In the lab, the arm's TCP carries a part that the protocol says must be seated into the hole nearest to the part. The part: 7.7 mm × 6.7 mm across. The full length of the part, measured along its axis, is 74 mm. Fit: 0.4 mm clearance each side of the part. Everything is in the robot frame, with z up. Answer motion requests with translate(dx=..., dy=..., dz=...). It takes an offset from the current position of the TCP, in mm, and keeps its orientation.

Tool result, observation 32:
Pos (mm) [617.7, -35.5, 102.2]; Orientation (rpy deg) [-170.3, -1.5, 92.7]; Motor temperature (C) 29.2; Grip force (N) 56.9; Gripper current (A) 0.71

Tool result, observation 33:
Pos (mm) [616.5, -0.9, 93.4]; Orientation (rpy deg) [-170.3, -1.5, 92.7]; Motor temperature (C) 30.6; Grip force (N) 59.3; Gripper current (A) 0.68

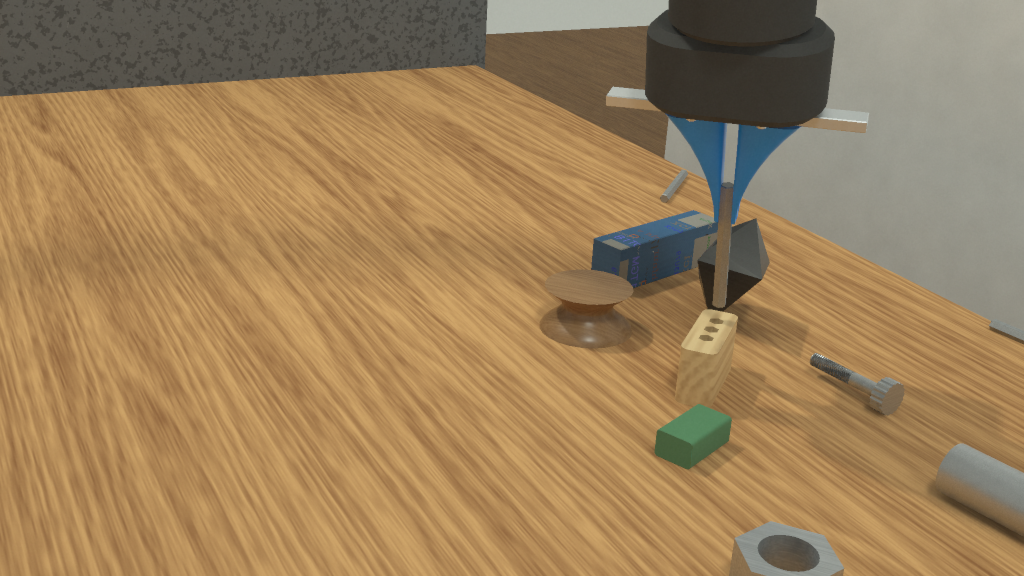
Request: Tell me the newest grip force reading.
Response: 59.3 N
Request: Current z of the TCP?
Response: 93.4 mm
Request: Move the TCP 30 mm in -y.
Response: translate(dx=0.0, dy=-30.0, dz=0.0)
